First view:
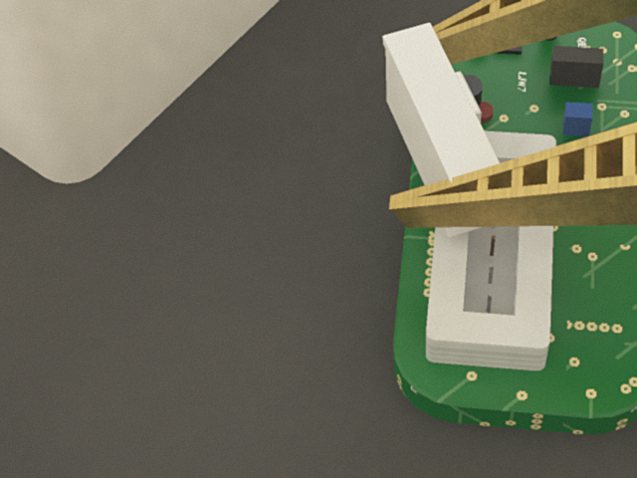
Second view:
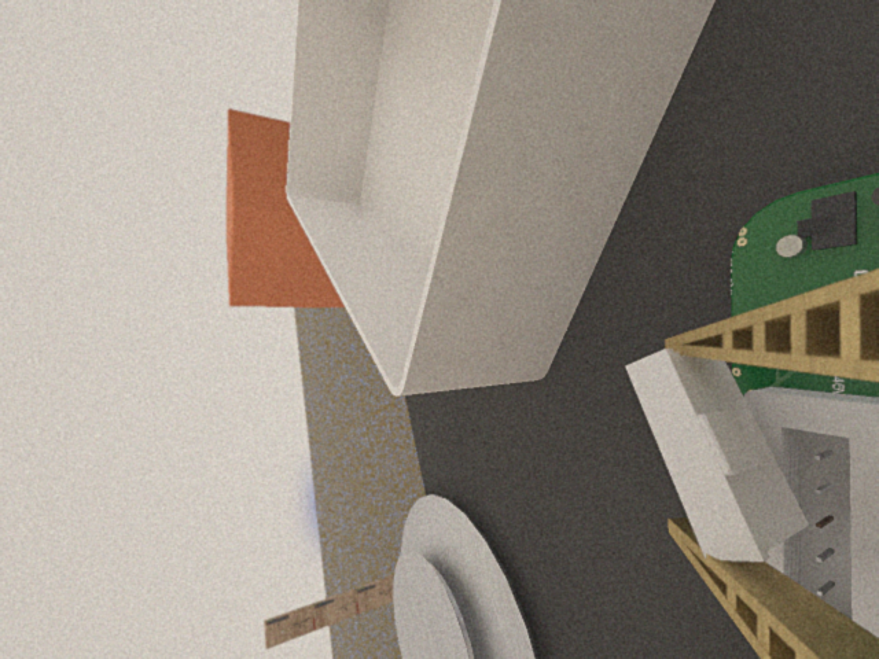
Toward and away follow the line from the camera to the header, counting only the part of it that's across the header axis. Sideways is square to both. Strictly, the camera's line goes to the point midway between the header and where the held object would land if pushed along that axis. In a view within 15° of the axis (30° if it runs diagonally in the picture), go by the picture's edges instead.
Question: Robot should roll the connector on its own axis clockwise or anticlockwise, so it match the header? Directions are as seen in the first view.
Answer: clockwise

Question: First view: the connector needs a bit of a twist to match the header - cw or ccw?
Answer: cw

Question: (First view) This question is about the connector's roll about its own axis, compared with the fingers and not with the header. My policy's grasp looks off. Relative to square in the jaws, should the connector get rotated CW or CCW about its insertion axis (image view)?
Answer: CW

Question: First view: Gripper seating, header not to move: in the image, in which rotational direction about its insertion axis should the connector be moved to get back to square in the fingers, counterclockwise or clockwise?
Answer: Clockwise

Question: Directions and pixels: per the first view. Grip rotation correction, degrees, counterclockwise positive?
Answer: -25°

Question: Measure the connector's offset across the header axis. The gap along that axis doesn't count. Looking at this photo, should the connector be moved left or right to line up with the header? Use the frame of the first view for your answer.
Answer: It should be moved right.

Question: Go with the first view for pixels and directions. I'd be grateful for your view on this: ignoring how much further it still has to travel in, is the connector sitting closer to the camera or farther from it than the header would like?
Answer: farther

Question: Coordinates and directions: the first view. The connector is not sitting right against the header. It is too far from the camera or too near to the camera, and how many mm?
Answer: Too far from the camera, by 14.1 mm.
